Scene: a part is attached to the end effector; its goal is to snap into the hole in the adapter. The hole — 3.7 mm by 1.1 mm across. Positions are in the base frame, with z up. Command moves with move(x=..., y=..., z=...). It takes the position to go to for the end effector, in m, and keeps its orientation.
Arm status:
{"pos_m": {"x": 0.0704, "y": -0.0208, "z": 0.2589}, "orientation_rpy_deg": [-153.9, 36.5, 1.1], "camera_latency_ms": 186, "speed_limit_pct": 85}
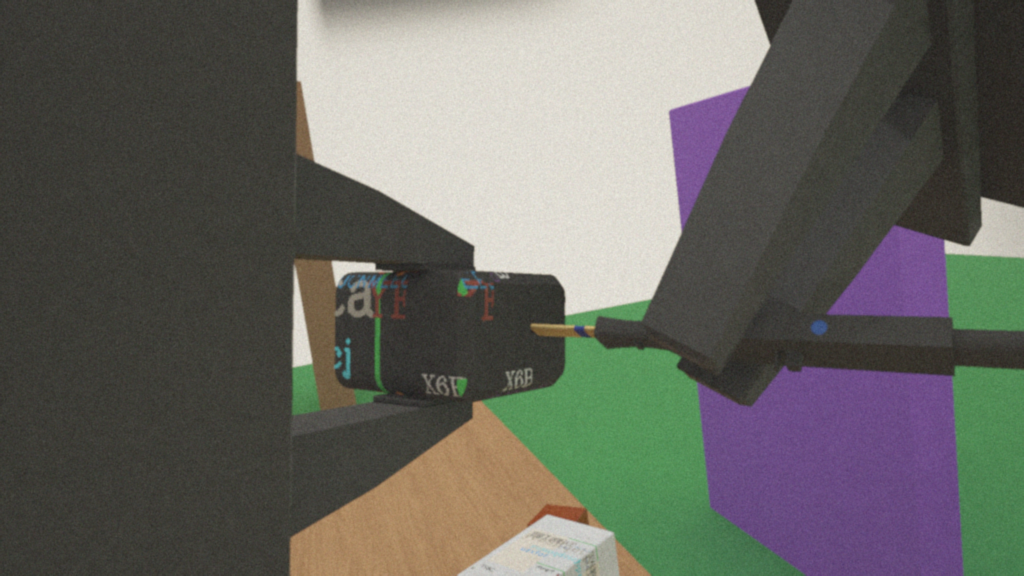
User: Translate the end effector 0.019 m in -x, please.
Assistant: move(x=0.0514, y=-0.0208, z=0.2589)
